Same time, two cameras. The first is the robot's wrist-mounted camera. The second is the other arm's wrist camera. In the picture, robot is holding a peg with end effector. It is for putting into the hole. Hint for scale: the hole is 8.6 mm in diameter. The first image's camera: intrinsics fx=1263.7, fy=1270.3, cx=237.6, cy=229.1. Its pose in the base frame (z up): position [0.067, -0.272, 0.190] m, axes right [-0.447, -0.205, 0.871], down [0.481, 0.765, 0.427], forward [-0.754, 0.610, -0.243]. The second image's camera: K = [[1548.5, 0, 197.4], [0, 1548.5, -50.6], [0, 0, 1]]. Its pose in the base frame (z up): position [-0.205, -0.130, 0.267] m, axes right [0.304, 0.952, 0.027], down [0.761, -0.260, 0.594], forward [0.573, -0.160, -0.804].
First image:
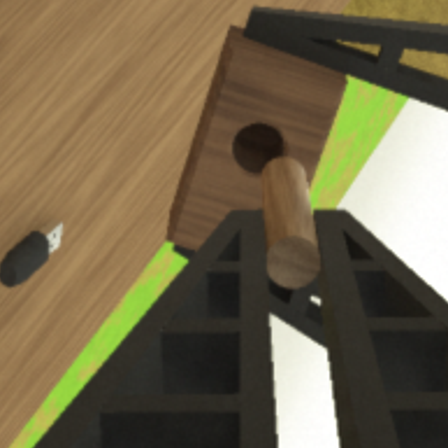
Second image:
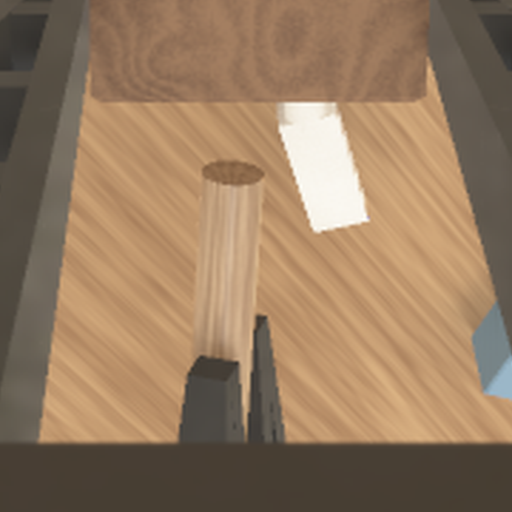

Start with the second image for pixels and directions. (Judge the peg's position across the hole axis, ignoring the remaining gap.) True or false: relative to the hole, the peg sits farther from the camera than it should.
False

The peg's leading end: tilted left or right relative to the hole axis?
right

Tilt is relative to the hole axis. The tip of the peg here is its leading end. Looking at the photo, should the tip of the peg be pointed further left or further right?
It should be pointed further left.
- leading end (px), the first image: (283, 178)
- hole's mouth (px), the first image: (258, 149)
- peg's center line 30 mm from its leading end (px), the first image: (290, 240)
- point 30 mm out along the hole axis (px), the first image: (261, 215)
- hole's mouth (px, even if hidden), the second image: (229, 73)
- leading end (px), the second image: (232, 172)
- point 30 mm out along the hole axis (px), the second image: (228, 320)
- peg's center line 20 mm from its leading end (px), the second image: (222, 336)
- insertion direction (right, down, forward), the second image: [0.00, -0.97, -0.24]
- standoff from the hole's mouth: 10.1 mm
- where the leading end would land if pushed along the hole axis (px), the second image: (233, 85)
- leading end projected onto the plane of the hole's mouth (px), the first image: (281, 158)

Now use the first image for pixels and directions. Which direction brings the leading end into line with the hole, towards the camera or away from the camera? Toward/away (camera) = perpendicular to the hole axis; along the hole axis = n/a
towards

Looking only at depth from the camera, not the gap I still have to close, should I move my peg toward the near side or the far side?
Toward the near side.
